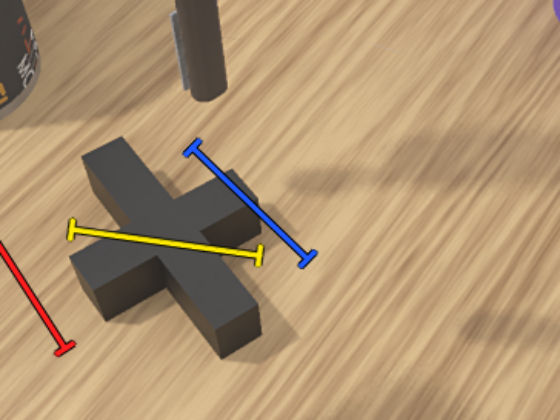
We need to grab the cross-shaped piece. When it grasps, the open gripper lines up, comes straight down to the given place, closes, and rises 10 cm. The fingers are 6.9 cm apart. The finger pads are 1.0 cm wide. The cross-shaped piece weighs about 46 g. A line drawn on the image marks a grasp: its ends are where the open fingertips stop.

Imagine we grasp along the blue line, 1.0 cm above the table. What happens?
It's held firmly, and lifts cleanly.
